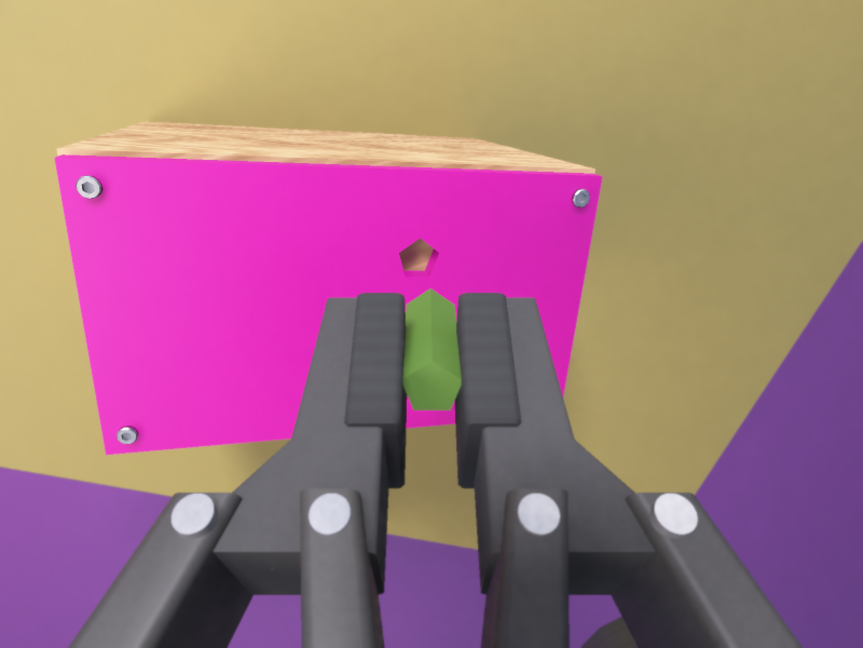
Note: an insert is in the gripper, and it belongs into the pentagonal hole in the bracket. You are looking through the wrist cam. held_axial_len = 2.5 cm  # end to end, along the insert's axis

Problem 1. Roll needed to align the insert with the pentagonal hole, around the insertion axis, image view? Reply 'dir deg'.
cw 4
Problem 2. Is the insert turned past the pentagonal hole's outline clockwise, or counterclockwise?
counterclockwise
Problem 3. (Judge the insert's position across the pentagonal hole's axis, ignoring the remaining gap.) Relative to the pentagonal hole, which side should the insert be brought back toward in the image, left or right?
Right
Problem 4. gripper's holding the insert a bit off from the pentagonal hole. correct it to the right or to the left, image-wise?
to the right
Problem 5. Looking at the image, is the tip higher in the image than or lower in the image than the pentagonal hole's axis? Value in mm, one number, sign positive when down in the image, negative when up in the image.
-1.6
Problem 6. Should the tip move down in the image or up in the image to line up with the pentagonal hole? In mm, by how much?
1.6 mm down
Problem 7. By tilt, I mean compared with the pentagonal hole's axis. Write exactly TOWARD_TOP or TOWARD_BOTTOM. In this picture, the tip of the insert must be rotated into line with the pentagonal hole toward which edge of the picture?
TOWARD_BOTTOM
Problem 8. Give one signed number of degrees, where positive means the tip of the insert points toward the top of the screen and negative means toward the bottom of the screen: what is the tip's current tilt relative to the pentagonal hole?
4
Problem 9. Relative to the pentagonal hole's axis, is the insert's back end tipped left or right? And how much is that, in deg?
15° left
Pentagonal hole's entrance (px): (418, 259)
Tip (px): (430, 311)
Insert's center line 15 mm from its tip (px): (431, 353)
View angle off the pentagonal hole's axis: 22°
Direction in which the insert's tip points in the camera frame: [0.00, -0.46, 0.89]
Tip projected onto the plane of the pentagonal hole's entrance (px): (389, 255)
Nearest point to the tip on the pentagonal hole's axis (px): (468, 315)
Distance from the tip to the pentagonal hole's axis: 7.5 mm
